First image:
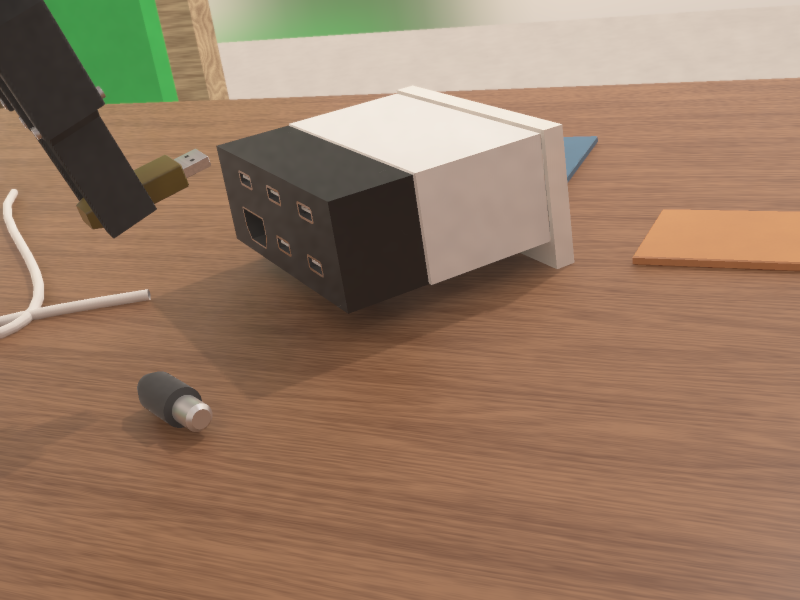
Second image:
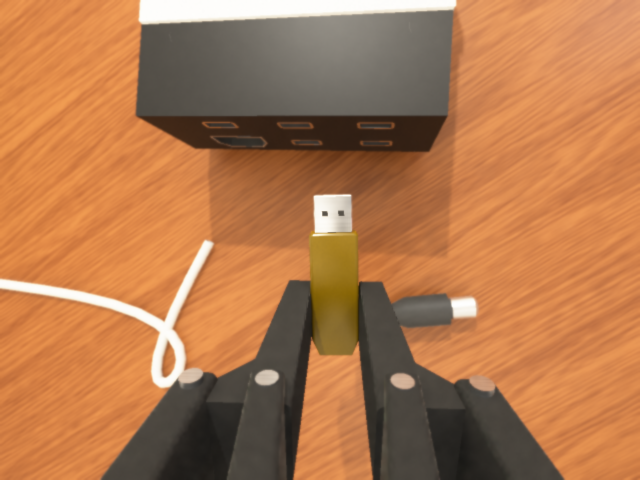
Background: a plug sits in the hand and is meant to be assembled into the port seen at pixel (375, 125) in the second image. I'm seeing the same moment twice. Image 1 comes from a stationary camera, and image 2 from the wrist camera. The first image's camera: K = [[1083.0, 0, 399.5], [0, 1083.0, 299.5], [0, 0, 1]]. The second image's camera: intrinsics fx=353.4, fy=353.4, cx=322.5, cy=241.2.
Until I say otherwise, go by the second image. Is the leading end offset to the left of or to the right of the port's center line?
left
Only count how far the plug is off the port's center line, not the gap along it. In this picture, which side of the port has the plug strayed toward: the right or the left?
It has strayed toward the left.
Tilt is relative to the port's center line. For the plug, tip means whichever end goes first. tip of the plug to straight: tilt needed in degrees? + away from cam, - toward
+10°
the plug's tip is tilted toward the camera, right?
yes
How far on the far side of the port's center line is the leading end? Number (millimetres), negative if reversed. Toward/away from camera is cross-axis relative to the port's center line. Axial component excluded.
-30.6
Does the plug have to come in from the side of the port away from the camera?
No
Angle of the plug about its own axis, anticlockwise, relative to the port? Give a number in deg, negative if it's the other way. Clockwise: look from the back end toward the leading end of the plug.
-7
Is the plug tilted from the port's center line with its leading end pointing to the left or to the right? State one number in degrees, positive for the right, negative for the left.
-4
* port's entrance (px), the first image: [304, 212]
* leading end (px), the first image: [203, 156]
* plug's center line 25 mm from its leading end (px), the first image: [149, 184]
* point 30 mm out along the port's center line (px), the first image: [239, 233]
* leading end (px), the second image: [332, 195]
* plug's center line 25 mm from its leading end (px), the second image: [334, 270]
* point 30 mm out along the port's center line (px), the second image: [371, 198]
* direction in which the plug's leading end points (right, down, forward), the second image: [-0.03, -0.99, -0.15]
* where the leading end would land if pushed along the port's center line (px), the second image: [338, 91]
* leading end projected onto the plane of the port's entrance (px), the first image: [279, 135]
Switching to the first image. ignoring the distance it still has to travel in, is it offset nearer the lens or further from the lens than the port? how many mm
further from the lens, 1.7 mm
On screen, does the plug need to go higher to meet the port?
No
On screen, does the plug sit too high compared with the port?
Yes
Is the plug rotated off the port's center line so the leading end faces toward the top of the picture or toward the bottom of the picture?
up
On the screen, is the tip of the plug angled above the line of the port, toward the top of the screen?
Yes
